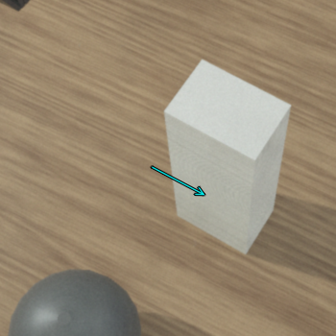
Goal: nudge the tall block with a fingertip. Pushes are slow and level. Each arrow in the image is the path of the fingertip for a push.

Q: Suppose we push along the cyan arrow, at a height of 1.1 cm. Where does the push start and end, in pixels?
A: From (152, 167) to (203, 194)

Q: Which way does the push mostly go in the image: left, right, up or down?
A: right

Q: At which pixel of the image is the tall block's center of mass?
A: (226, 168)

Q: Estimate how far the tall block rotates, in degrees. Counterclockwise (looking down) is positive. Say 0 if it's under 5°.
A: 0
